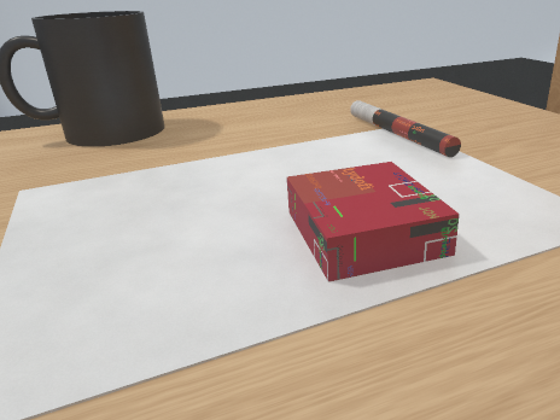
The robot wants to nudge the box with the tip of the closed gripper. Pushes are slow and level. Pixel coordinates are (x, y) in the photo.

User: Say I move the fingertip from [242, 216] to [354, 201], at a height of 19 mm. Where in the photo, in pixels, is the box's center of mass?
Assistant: [364, 213]

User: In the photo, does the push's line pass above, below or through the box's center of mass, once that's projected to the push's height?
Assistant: Through it

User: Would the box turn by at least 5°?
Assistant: No.
